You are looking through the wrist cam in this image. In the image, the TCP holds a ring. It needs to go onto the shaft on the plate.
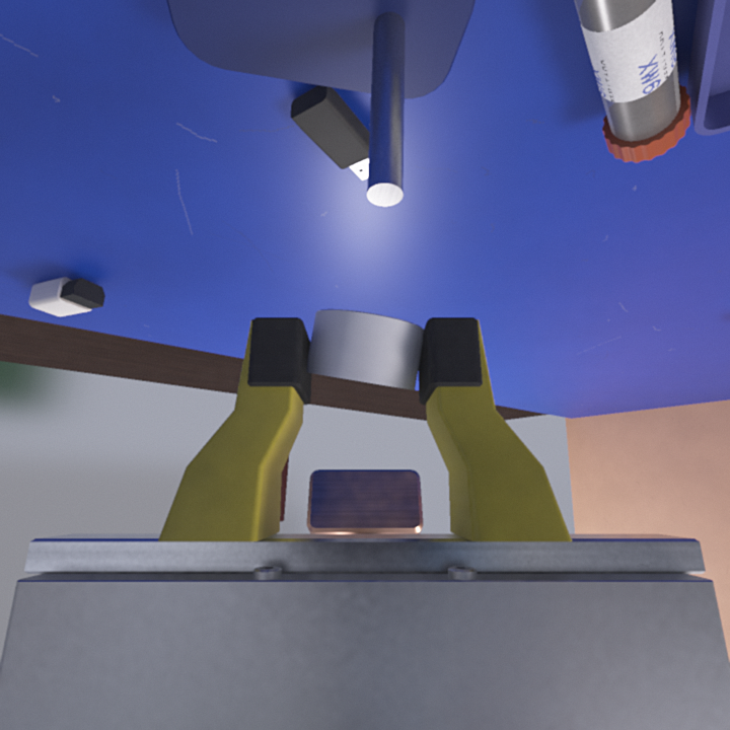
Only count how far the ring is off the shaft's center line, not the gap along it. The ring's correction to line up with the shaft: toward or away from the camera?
Toward
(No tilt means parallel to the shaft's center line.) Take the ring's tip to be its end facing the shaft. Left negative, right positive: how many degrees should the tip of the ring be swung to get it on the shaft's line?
-7.7°
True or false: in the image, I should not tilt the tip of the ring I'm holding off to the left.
False
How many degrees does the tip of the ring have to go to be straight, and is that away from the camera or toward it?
13.1°, away from the camera
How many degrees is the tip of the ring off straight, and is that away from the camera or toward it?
13.1°, toward the camera
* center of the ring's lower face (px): (370, 321)
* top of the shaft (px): (385, 195)
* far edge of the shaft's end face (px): (384, 206)
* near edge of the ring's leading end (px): (367, 312)
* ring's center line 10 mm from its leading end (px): (362, 364)
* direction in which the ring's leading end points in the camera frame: [0.16, -0.99, 0.04]
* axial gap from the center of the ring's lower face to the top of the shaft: 29 mm
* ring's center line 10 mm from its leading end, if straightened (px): (368, 363)
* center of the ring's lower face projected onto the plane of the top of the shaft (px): (373, 211)
